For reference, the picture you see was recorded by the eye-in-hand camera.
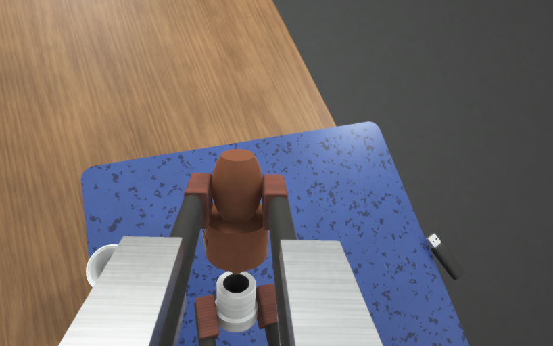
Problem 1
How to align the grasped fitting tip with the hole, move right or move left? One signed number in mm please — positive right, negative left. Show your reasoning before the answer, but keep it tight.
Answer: Tip at (236, 270), hole at (236, 282)
Gap along the axis ≈ 8.4 mm
Pushed straight in, it lands at (236, 282)
Its miss has a component of 0.0 px left
Scale that way ≈ 1.83 px/mm
Offset = 0.0 / 1.83 = 0.0 mm
Answer: 0.0
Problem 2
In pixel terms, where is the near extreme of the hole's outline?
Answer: (236, 292)
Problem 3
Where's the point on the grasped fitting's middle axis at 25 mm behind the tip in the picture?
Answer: (236, 231)
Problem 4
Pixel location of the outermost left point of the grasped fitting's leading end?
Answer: (230, 270)
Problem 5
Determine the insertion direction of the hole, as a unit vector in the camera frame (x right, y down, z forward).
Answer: [-0.02, 0.93, 0.37]
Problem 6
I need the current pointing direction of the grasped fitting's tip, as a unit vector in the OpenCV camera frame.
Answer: [-0.02, 0.93, 0.37]
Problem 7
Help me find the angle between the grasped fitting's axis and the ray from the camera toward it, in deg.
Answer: 49
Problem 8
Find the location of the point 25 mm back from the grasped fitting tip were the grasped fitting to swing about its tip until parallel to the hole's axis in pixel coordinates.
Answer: (236, 231)
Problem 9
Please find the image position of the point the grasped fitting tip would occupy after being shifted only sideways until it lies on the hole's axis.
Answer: (236, 270)
